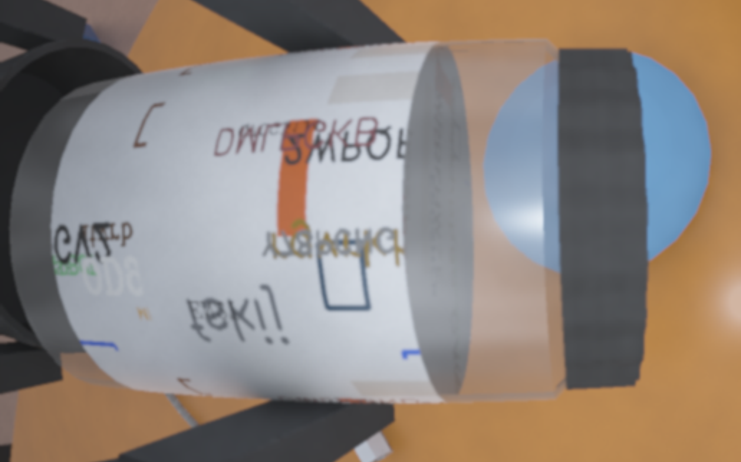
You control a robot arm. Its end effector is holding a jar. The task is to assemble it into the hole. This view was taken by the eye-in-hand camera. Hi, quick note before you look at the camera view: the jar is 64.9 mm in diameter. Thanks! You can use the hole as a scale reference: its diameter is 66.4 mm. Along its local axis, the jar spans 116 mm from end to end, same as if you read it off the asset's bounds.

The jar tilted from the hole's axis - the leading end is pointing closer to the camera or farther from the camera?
closer
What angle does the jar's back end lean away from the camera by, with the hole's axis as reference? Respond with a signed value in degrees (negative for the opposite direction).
11
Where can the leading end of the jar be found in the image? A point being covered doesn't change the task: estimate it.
[107, 234]
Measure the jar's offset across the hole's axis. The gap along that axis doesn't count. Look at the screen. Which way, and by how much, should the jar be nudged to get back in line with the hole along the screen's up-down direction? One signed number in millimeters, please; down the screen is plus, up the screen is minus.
-8.5 mm
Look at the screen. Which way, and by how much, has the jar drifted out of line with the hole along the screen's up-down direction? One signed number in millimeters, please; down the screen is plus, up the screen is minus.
+8.5 mm
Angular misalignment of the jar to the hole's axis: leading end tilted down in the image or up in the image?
down
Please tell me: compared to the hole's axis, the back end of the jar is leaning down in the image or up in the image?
up
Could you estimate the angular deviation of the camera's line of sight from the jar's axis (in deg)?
47
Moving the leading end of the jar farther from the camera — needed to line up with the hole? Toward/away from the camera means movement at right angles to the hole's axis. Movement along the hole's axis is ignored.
no
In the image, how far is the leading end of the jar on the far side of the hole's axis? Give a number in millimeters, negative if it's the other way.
1.2
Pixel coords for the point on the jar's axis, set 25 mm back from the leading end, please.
[187, 231]
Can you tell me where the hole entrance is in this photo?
[84, 195]
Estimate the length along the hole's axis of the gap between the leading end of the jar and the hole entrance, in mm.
9.2
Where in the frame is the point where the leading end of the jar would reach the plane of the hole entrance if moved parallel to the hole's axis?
[87, 233]
